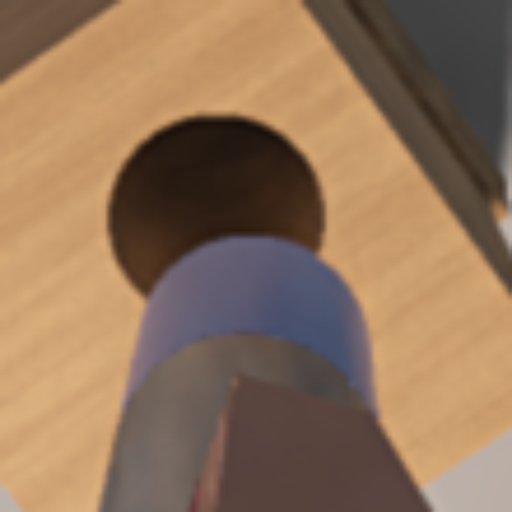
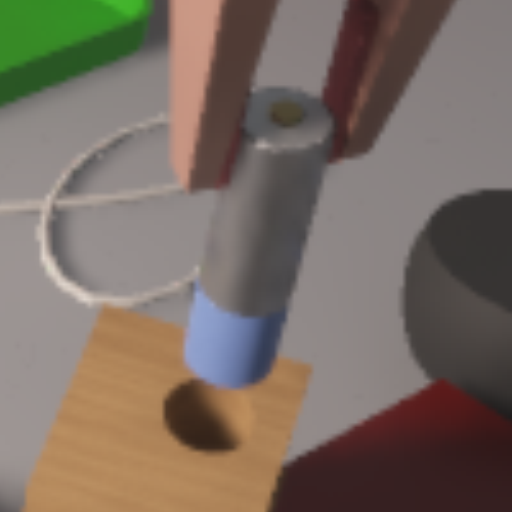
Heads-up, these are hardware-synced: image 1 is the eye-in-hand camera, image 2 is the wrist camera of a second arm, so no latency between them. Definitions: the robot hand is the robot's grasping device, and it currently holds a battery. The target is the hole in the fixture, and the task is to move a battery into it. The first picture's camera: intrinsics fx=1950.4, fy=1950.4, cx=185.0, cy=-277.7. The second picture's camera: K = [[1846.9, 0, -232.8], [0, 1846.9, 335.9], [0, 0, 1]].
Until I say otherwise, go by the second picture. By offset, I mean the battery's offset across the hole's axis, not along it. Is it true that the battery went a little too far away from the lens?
No

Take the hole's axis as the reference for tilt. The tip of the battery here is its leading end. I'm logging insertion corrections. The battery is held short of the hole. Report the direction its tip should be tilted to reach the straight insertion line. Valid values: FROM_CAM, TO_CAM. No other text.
FROM_CAM

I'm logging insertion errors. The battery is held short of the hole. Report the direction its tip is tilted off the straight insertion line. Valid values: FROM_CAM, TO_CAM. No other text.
TO_CAM

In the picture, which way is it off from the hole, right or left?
right

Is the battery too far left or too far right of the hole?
right

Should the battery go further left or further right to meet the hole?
left
